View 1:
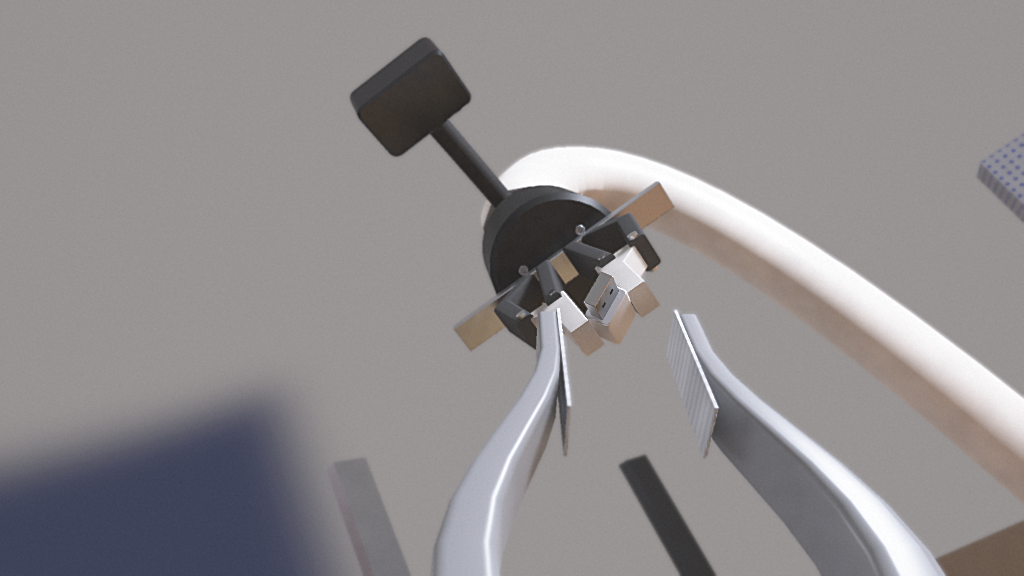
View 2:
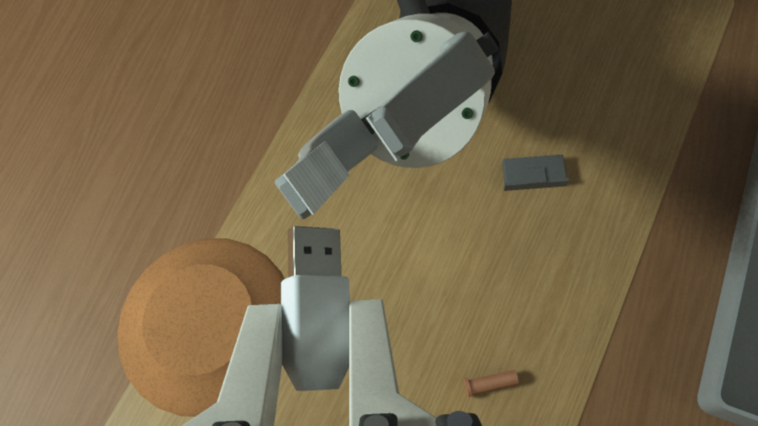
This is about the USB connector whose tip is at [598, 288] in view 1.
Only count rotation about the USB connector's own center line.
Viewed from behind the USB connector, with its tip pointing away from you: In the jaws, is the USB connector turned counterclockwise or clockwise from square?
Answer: clockwise
